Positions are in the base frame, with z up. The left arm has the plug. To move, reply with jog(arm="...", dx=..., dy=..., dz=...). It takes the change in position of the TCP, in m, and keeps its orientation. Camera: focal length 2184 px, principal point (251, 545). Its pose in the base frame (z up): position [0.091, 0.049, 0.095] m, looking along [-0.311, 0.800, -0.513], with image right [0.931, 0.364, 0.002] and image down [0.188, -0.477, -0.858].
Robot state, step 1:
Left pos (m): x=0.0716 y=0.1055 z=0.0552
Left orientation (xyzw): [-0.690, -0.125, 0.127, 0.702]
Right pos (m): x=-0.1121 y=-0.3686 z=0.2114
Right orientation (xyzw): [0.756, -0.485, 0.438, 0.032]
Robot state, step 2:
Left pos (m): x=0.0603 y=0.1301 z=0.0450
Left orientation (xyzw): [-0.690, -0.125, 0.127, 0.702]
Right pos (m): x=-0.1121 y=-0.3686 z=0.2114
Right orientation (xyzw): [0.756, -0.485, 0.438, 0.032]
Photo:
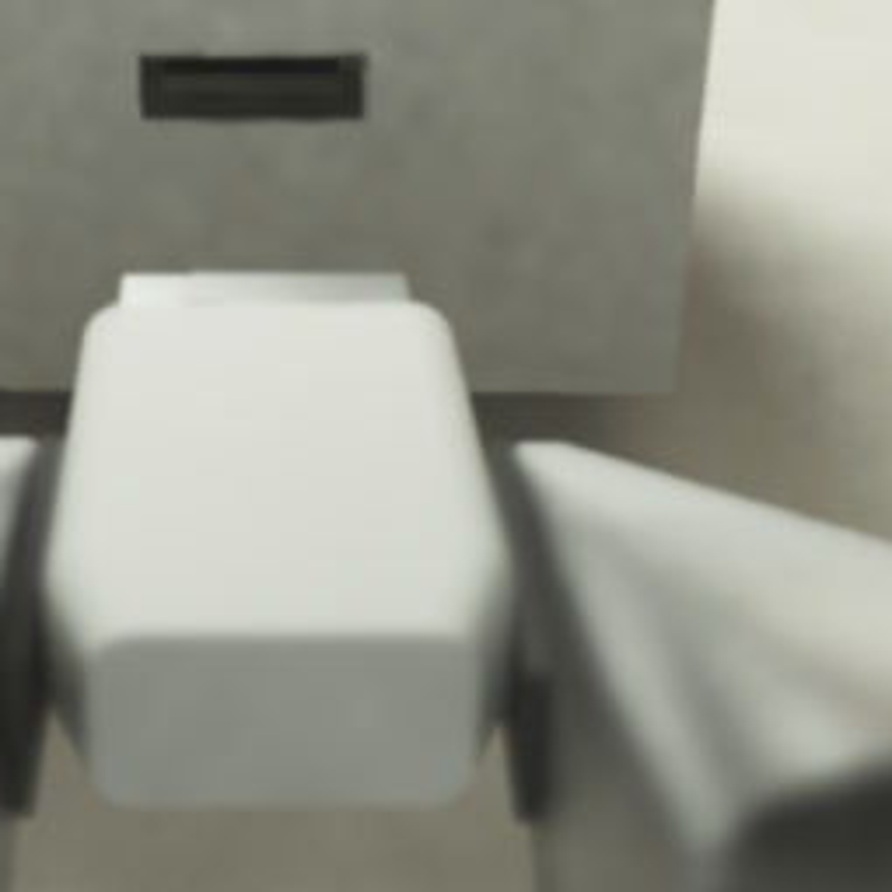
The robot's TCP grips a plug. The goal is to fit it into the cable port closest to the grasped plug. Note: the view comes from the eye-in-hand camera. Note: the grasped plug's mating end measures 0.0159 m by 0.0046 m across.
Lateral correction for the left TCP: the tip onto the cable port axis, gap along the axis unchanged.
jog(arm="left", dx=-0.0011, dy=-0.0004, dz=0.0000)
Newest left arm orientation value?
[-0.690, -0.125, 0.127, 0.702]
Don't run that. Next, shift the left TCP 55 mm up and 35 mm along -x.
jog(arm="left", dx=-0.0350, dy=0.0000, dz=0.0550)
